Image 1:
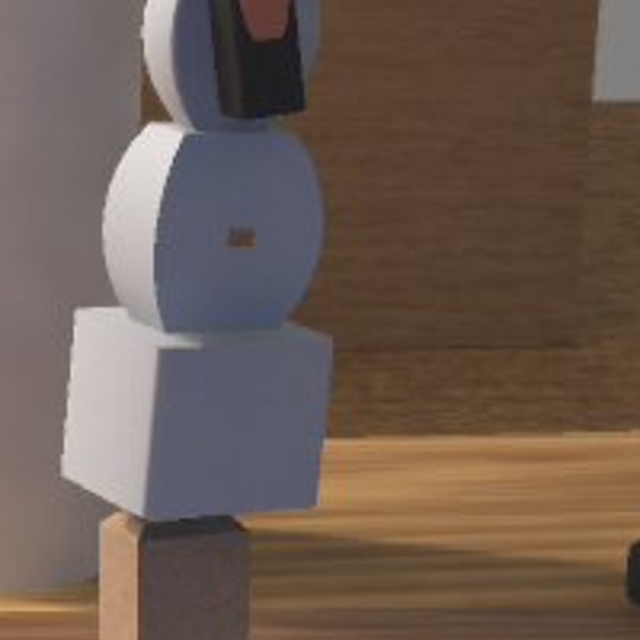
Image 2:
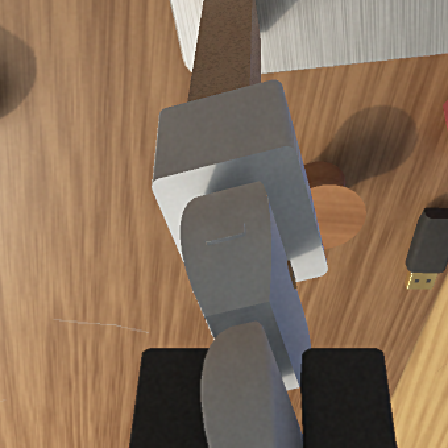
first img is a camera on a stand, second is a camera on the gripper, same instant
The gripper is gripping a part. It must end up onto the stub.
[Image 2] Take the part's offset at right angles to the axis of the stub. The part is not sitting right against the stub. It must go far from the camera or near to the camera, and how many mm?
Far from the camera, by 1.4 mm.

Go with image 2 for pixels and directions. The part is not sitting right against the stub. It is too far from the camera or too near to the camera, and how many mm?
Too near to the camera, by 1.4 mm.

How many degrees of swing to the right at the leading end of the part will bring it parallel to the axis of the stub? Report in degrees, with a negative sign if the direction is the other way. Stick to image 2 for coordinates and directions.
4

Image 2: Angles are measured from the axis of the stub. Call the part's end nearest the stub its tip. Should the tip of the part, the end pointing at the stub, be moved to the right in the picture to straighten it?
Yes

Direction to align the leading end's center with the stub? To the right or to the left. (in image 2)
Left

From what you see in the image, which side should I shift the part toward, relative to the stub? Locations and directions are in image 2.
The left

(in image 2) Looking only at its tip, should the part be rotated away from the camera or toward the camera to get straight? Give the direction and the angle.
Toward the camera, 4°

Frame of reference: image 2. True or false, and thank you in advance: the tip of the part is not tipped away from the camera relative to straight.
False

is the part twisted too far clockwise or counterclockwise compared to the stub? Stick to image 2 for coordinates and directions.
counterclockwise

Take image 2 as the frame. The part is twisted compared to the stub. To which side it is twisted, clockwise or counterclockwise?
Counterclockwise

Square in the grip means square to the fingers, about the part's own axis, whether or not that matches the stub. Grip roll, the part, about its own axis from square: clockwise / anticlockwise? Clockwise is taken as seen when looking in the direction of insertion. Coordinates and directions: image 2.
Anticlockwise
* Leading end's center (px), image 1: (188, 491)
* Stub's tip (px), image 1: (173, 513)
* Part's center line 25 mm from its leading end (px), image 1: (204, 323)
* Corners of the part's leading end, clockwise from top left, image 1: (56, 474), (226, 462), (321, 507), (146, 522)
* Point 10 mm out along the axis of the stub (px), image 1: (173, 446)
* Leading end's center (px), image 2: (238, 155)
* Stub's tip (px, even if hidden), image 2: (223, 148)
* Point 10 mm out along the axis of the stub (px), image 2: (221, 178)
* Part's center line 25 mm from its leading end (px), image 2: (244, 231)
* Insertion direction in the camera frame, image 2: [0.00, -0.63, 0.78]
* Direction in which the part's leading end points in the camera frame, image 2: [-0.07, -0.57, 0.82]
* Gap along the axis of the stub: 3.9 mm
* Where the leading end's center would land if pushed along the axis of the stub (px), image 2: (238, 144)
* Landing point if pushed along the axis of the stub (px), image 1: (188, 517)

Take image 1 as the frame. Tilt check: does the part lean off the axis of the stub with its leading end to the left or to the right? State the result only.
Left

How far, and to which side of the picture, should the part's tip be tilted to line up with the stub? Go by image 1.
5° to the right
